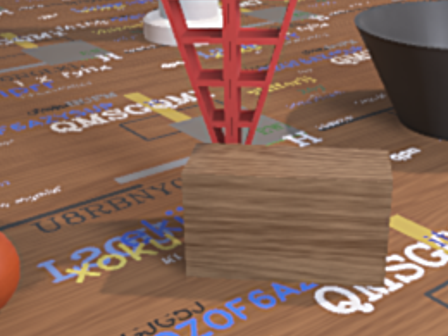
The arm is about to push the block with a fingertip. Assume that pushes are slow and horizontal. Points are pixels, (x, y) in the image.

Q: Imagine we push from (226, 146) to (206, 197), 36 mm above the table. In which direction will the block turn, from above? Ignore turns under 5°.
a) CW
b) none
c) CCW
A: c
